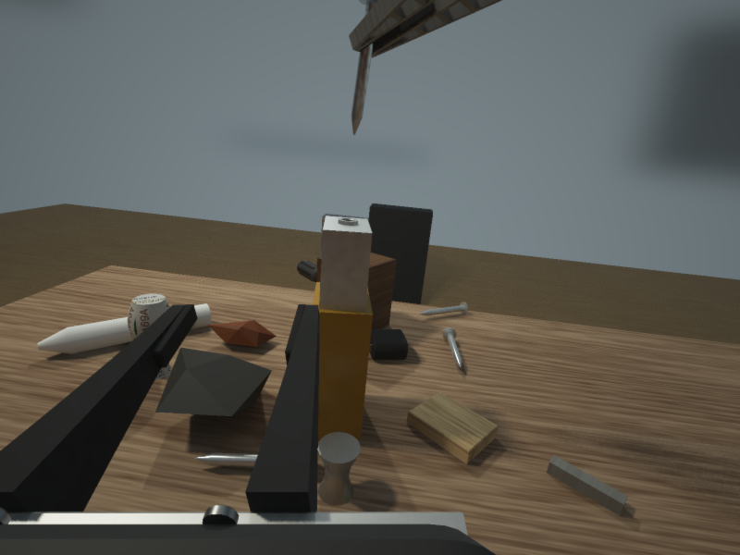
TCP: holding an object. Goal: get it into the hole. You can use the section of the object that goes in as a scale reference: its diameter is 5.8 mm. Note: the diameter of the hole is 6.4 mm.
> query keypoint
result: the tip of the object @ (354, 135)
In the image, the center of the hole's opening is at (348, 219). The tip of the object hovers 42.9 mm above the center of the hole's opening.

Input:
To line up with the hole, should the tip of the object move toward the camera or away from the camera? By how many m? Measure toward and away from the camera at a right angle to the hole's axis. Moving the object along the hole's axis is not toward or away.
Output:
Can't tell exactly from this view: somewhere between 0.009 m toward and 0.004 m away. I'd look again from closer, or from another side.
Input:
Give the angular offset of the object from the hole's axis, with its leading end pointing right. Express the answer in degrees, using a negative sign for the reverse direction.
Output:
-4
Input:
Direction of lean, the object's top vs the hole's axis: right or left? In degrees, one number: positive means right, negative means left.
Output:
+4
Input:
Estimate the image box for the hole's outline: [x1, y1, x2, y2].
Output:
[342, 218, 353, 220]
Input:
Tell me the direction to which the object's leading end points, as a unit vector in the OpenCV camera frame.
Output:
[-0.16, 0.92, 0.37]
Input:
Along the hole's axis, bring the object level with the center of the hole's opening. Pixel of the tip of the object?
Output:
(348, 219)
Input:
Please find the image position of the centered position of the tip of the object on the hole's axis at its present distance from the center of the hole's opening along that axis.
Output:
(353, 135)
